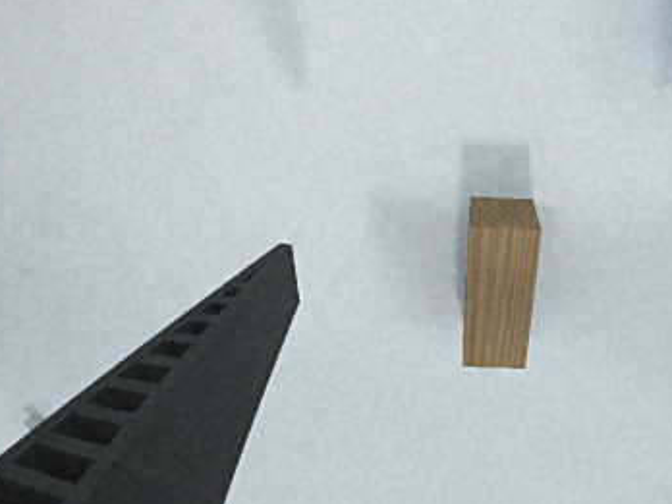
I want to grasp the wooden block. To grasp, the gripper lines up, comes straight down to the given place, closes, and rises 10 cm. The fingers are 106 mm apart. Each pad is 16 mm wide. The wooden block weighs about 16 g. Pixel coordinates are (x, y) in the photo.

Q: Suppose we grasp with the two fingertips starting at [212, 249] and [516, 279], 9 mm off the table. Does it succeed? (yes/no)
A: no
